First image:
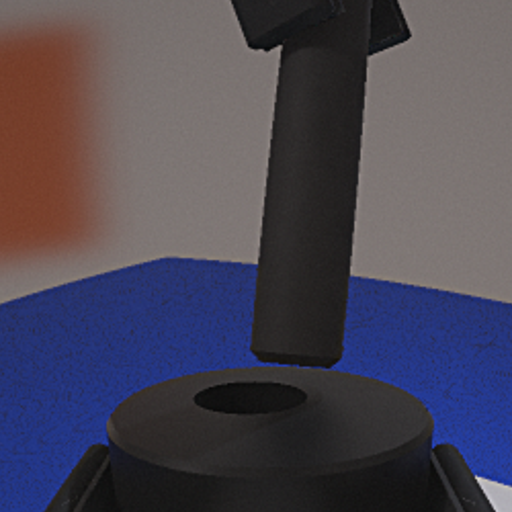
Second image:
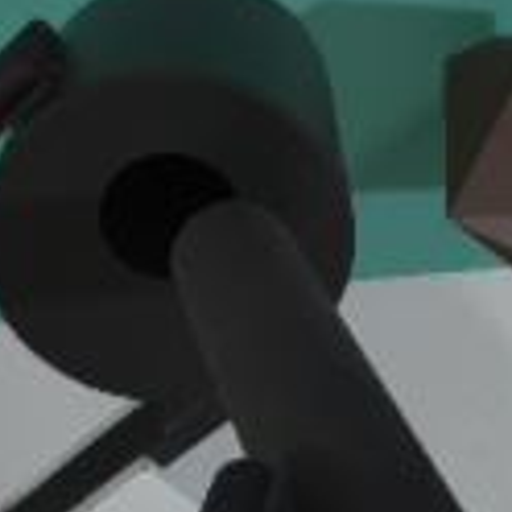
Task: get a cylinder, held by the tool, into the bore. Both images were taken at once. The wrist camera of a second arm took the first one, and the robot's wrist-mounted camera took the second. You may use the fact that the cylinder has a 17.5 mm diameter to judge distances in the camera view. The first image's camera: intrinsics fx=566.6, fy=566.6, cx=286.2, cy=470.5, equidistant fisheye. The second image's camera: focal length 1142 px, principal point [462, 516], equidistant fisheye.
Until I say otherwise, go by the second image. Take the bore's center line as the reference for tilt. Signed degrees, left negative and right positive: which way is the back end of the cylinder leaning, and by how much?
+12°
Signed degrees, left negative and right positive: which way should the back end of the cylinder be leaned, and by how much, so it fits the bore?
-12°
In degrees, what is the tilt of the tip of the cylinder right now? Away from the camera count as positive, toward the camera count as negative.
+5°
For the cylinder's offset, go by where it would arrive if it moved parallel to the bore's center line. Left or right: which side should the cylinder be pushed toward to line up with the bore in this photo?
left
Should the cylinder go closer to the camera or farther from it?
Closer
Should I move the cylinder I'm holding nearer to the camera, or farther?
I should move it nearer.
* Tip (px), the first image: [294, 364]
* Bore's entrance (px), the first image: [250, 396]
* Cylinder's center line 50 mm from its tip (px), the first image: [318, 117]
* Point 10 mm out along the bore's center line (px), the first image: [249, 343]
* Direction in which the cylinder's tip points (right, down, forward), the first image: [-0.09, 0.97, 0.21]
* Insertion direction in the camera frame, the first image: [0.00, 0.91, 0.41]
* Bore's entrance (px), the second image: [169, 217]
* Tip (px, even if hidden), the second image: [228, 250]
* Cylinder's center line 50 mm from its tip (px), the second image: [323, 437]
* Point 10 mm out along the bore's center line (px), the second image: [165, 249]
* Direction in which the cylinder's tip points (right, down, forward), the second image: [-0.37, -0.59, 0.71]
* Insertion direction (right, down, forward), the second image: [-0.16, -0.67, 0.72]
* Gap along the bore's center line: 5 mm
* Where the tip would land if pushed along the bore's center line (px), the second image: [228, 234]
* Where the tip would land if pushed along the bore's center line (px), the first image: [294, 389]
